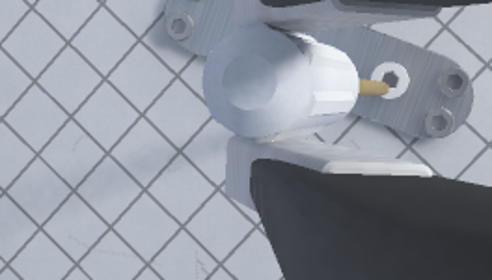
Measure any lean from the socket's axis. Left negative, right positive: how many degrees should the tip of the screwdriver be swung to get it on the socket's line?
-2°

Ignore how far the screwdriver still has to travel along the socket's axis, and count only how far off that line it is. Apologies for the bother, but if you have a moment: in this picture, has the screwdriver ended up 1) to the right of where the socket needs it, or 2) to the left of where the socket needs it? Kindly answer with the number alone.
2

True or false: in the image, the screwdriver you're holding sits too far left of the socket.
True

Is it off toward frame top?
No
